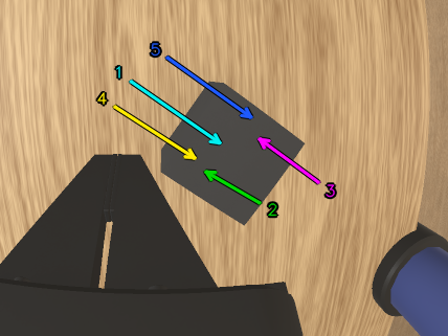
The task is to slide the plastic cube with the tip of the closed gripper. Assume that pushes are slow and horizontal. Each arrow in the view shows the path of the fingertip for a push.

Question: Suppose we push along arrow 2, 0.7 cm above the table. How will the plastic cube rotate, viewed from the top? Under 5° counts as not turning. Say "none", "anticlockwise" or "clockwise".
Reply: clockwise
